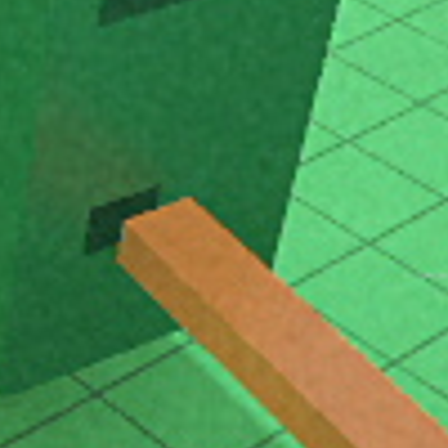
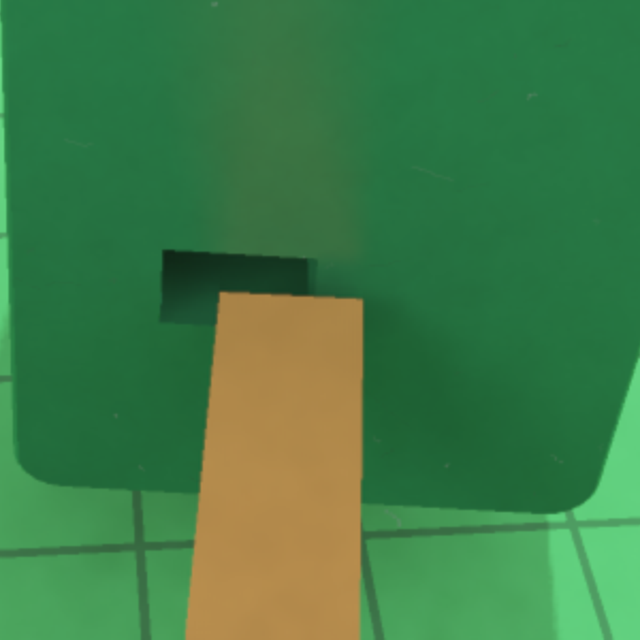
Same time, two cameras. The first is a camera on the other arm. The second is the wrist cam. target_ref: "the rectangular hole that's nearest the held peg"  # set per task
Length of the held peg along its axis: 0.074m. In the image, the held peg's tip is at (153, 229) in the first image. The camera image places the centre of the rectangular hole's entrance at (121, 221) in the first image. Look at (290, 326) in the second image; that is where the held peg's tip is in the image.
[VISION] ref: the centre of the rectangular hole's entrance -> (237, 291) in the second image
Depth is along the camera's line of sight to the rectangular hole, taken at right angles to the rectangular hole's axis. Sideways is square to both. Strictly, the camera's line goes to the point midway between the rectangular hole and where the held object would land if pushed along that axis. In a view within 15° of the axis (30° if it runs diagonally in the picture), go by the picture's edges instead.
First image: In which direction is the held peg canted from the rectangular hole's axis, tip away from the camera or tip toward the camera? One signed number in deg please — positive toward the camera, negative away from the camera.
0
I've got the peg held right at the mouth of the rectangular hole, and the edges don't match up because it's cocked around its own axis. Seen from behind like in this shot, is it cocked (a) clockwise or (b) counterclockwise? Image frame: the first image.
b
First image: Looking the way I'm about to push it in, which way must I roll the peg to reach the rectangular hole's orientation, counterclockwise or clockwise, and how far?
Clockwise, 4°.
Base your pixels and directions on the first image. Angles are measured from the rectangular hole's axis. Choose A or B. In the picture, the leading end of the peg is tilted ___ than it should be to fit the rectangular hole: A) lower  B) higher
B
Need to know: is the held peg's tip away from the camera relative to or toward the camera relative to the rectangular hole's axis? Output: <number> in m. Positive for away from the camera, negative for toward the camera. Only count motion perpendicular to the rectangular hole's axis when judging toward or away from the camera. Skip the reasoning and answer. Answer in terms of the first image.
+0.0040
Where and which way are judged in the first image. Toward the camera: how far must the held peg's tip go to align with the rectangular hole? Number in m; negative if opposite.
+0.0040
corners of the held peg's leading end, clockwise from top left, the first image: (123, 221), (189, 196), (182, 236), (116, 261)
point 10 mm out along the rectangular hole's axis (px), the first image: (173, 265)
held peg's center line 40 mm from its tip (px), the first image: (370, 436)
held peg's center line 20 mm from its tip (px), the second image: (277, 569)
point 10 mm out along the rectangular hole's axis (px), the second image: (233, 398)
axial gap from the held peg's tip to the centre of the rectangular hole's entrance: 0.0017 m
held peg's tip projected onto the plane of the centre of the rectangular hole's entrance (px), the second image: (290, 309)
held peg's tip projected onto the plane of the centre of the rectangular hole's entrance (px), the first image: (144, 222)
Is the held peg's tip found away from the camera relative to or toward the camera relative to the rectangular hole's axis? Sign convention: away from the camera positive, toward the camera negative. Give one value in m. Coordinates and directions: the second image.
+0.0018
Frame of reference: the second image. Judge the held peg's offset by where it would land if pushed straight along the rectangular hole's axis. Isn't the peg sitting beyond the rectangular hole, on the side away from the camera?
Yes
